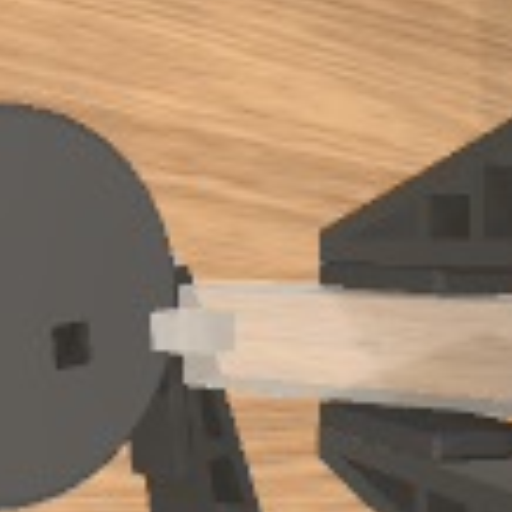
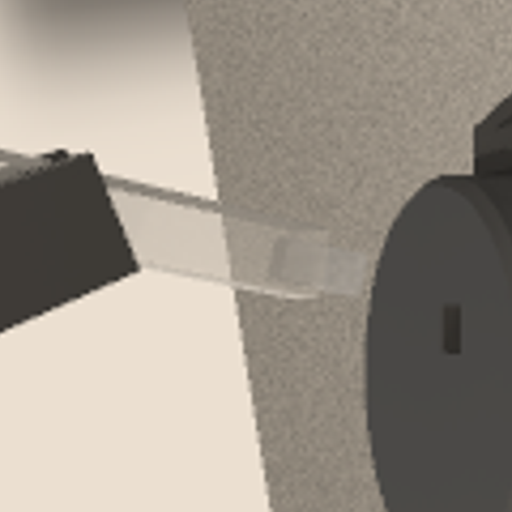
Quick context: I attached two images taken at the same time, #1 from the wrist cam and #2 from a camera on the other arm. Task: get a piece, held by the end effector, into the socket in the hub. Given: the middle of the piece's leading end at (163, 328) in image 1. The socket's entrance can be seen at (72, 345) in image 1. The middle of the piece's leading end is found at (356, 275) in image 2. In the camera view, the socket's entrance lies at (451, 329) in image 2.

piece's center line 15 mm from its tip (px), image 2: (211, 242)
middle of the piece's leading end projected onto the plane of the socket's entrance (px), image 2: (445, 276)
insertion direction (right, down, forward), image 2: [0.89, 0.00, 0.45]

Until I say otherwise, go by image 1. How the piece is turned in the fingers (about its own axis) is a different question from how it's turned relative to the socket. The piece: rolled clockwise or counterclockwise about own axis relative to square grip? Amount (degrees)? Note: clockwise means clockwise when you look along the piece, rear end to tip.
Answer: Hard to tell from this view: somewhere between 17° clockwise and 13° counterclockwise. A closer look or another angle would help.
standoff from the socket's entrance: 10 mm
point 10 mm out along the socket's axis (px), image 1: (125, 350)

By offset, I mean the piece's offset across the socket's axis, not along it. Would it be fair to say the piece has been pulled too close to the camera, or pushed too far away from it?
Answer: pushed

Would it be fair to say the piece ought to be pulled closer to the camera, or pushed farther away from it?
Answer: pulled
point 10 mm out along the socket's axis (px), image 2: (359, 330)

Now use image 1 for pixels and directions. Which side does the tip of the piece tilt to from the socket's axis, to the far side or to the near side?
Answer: near side

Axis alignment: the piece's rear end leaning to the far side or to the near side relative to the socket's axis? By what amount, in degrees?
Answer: 12° to the far side
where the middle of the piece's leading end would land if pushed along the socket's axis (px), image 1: (111, 324)
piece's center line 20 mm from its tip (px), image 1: (311, 338)

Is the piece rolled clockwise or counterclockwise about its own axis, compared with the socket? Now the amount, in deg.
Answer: Hard to tell from this view: somewhere between 8° clockwise and 22° counterclockwise. I'd look again from closer, or from another side.
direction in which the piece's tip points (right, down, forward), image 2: [0.86, 0.20, 0.48]

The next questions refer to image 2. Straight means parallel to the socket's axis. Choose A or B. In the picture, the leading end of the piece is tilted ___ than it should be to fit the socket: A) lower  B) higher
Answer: A

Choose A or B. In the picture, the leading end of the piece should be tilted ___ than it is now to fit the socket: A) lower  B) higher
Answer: B
